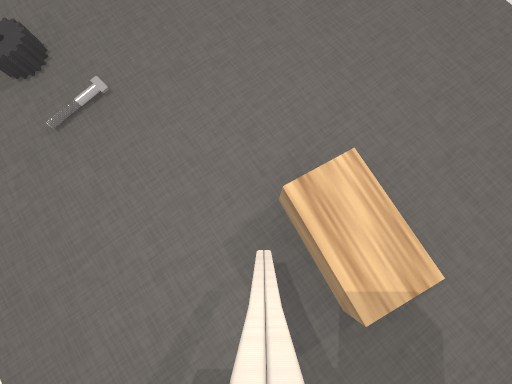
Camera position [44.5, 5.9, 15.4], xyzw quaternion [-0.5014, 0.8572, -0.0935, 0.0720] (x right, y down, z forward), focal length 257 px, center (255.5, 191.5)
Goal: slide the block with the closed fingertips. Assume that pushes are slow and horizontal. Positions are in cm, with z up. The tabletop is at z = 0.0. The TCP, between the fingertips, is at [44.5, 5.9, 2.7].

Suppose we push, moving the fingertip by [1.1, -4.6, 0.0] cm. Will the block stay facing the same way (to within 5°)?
No

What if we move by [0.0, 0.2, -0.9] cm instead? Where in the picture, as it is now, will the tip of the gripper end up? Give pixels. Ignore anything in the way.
[260, 254]

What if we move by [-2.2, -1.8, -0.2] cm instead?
[319, 274]

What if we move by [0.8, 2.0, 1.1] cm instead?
[215, 259]

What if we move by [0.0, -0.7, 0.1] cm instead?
[276, 245]

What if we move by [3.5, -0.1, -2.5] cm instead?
[237, 199]
